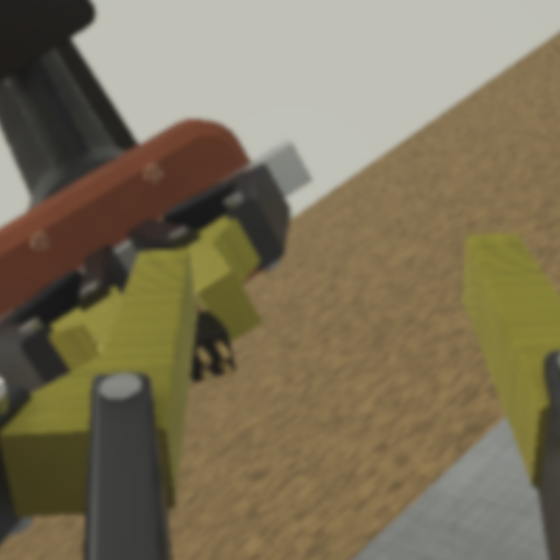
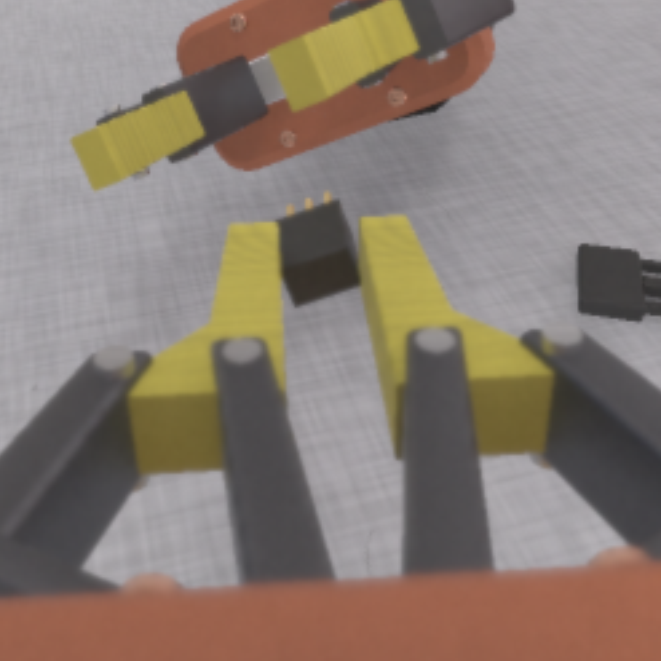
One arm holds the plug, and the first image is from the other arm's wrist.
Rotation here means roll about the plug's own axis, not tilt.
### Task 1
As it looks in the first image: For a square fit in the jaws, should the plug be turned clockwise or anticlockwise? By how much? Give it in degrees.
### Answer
18.4° anticlockwise
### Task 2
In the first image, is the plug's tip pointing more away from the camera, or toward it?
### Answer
toward
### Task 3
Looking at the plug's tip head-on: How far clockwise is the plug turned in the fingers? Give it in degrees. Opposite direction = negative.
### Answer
+18.4
